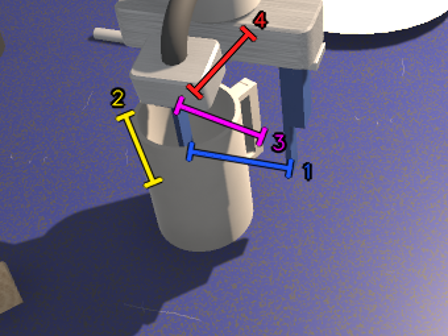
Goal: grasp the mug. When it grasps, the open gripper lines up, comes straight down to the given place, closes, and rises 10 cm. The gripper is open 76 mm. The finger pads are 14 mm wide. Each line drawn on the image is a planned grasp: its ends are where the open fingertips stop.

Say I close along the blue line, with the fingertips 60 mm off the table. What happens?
It's held firmly, and lifts cleanly.
